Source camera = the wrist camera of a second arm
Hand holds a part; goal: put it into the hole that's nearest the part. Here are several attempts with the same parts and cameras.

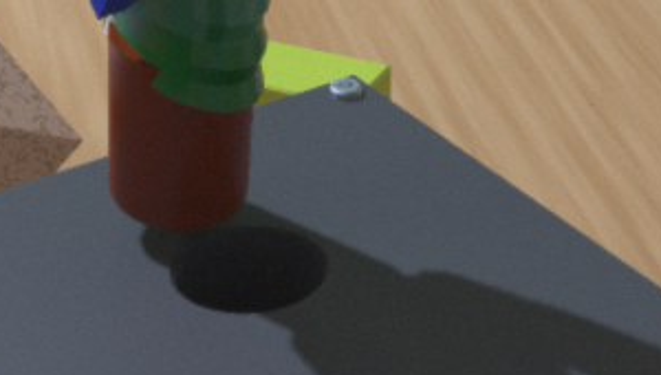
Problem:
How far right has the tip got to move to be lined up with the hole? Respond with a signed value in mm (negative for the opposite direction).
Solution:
10.1

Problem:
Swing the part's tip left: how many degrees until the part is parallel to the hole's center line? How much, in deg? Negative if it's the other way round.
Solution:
-6.1

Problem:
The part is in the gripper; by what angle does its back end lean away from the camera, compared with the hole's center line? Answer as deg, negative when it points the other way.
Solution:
-6.4

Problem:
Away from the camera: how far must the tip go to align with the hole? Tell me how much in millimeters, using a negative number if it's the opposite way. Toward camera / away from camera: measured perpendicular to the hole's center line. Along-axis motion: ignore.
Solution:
-15.4

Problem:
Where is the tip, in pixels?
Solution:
(178, 190)

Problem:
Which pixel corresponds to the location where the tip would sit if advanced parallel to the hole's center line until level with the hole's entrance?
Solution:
(181, 220)

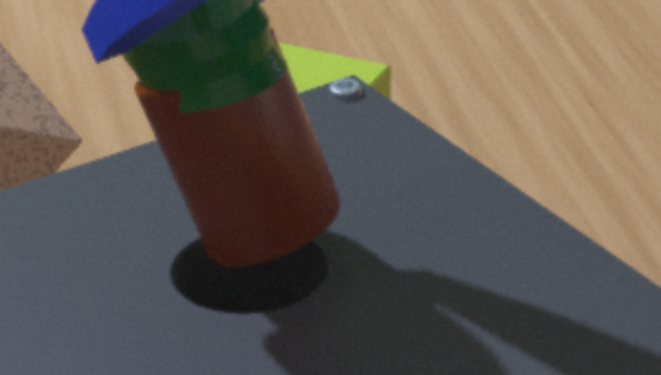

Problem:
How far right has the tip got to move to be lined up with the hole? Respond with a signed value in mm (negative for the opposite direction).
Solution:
-4.5

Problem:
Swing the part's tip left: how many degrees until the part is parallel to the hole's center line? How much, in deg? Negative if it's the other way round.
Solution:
18.7

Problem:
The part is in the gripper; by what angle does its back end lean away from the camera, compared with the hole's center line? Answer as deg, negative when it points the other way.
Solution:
10.0

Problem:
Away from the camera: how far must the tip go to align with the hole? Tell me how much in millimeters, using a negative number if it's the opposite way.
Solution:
-3.1

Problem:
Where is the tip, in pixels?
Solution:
(276, 230)

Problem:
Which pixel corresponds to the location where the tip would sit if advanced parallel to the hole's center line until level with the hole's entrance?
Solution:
(277, 255)

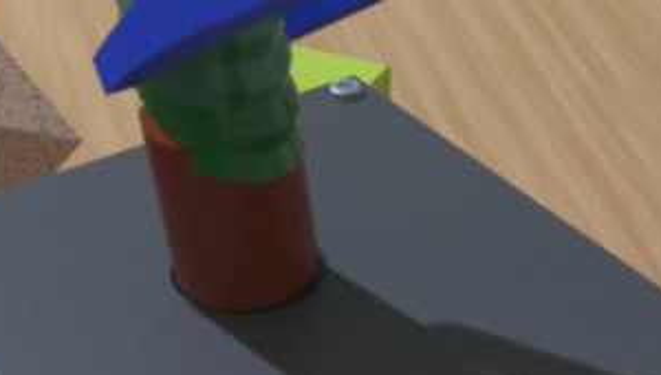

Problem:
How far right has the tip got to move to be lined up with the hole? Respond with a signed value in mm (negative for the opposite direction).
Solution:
0.3

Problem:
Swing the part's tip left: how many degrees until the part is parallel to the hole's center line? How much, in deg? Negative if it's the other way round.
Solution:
5.6

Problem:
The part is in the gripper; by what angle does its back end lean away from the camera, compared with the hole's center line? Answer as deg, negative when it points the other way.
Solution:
-3.6

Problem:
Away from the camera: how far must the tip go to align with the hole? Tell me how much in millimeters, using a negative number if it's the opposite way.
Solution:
3.2

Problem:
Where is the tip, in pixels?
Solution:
(247, 267)

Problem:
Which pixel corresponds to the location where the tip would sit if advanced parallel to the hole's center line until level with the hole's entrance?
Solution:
(248, 279)

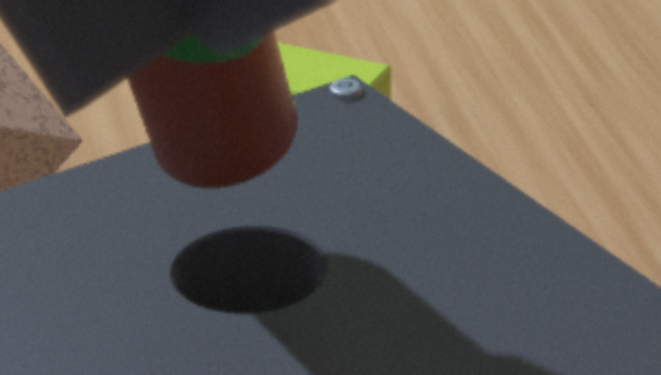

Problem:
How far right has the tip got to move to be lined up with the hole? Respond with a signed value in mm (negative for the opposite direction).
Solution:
2.0

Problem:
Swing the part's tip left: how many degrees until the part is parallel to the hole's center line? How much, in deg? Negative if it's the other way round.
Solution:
10.5

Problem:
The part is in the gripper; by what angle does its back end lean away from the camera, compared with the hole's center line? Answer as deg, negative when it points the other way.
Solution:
-10.7

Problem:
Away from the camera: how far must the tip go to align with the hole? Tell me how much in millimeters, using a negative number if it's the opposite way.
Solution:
-6.1

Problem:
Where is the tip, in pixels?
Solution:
(227, 139)

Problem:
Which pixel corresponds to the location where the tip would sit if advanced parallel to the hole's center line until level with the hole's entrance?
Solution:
(235, 248)

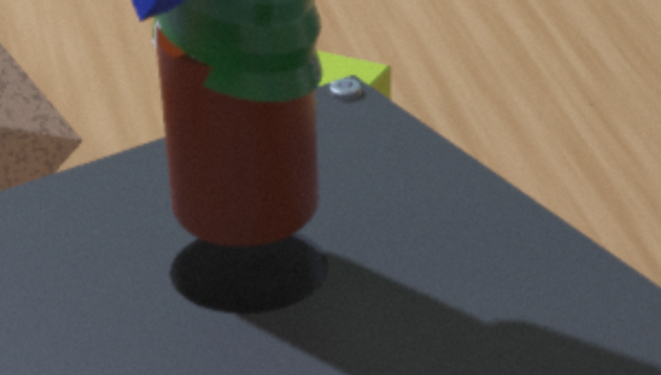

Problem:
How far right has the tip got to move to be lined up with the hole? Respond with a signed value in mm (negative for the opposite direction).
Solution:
-0.1

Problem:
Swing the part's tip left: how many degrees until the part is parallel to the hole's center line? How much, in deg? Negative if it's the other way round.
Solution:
0.0

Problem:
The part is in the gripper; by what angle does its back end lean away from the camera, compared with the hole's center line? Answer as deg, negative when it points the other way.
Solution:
0.0

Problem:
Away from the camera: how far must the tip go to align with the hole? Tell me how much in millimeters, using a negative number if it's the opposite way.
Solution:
-0.5

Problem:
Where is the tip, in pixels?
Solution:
(245, 208)

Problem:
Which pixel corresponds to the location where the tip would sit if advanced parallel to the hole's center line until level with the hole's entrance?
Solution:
(249, 266)

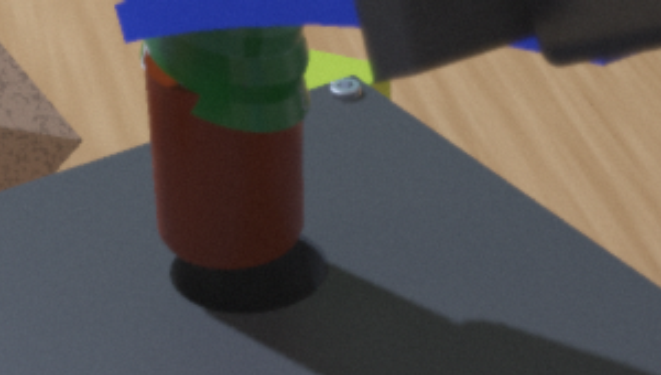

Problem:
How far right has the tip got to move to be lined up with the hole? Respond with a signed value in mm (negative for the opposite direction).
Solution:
2.3

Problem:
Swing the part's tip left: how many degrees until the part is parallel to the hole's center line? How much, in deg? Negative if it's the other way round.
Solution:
-1.1

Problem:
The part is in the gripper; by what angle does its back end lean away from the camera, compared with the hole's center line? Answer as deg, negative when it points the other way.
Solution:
-1.8

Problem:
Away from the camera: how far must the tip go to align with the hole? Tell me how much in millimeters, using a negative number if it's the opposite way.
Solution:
0.4

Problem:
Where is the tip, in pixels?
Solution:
(231, 229)

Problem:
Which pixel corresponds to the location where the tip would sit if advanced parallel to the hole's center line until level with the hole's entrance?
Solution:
(234, 270)

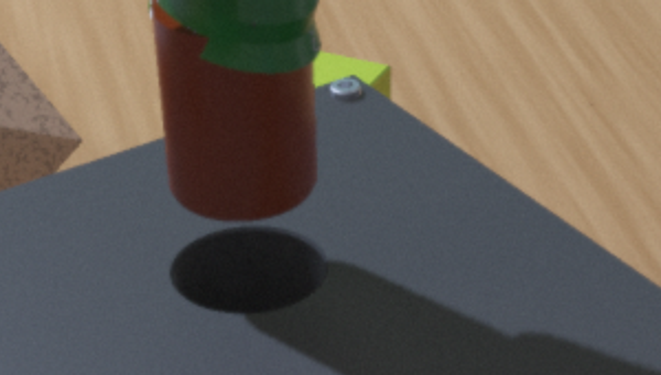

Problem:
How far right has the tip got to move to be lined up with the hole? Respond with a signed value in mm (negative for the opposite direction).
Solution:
0.0

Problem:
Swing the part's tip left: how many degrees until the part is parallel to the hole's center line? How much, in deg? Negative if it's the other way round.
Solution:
0.0

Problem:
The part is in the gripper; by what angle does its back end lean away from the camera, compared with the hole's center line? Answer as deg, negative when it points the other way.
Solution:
0.0

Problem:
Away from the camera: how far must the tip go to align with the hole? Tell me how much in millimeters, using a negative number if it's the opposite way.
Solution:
0.0

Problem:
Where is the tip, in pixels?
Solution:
(243, 184)

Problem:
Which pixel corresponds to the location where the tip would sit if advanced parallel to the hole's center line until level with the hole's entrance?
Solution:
(249, 268)
